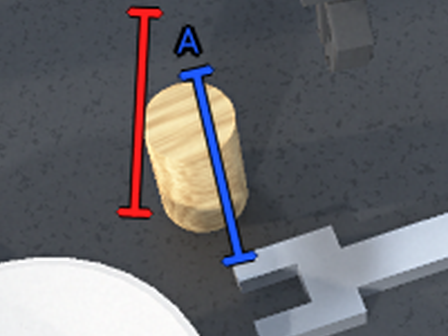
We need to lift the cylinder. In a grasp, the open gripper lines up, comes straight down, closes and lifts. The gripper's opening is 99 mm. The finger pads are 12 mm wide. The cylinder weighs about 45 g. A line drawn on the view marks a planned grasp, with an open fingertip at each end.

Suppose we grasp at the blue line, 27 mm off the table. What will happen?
It's held firmly, and lifts cleanly.
